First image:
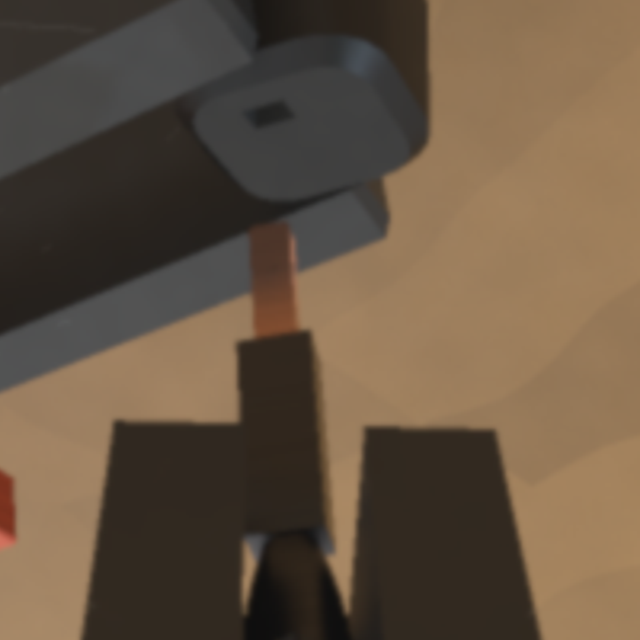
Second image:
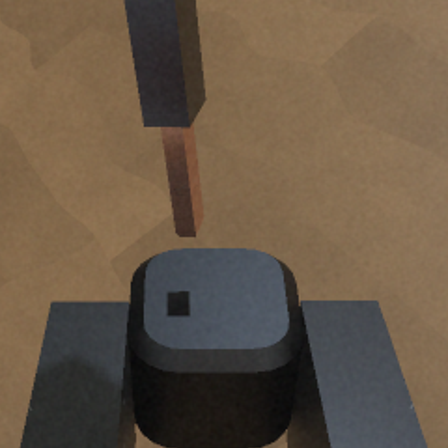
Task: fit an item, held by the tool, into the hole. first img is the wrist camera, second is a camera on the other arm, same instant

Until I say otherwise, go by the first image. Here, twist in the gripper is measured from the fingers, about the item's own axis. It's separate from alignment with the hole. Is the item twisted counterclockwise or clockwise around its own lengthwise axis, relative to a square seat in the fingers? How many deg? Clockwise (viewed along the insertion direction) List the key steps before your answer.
Across its tip, its midline runs from (254, 233) to (287, 227)
Square in the fingers, that would run from (254, 231) to (287, 230)
So it's rolled about 13° counterclockwise
So: Counterclockwise, 13 degrees

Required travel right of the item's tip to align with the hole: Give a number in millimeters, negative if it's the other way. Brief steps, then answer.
Tip at (271, 230), hole at (268, 114)
Gap along the axis ≈ 11.2 mm
Pushed straight in, it lands at (274, 124)
Its miss has a component of 5.9 px right
Scale that way ≈ 11.26 px/mm
Offset = 5.9 / 11.26 = 0.5 mm
So: -0.5

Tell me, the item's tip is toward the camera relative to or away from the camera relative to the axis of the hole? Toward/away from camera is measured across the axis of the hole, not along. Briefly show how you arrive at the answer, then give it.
The first image: tip at (271, 230), hole at (268, 114)
The second image: tip at (190, 230), hole at (178, 303)
Let g be the gap along the axis, d the offset away from the first image's camera, and s the offset to the right in the first image
s ≈ 0.5 mm
In the first image it looks 9.6 mm out along the axis: 0.79 g + 0.61 d = 9.6
In the second image it looks 1.4 mm across the axis (right is positive): 0.88 d + 0.47 s = 1.4
Solving: g = 11.1 mm, d = 1.3 mm
So: Away

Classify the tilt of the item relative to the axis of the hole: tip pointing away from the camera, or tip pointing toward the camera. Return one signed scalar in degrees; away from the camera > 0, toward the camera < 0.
10

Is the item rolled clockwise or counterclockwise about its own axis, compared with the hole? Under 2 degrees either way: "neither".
Clockwise

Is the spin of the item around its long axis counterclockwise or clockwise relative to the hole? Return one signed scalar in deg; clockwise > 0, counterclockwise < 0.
15

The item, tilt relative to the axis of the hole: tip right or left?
Left

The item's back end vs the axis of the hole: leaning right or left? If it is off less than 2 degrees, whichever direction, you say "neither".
Right

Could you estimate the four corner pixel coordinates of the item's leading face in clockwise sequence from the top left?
(252, 226), (285, 221), (289, 234), (257, 240)

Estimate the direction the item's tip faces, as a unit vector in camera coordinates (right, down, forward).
[-0.06, -0.85, 0.52]

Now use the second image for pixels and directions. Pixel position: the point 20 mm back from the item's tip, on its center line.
(166, 43)

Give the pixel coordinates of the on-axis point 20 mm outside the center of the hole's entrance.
(177, 159)

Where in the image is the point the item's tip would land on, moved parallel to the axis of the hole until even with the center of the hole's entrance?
(190, 304)
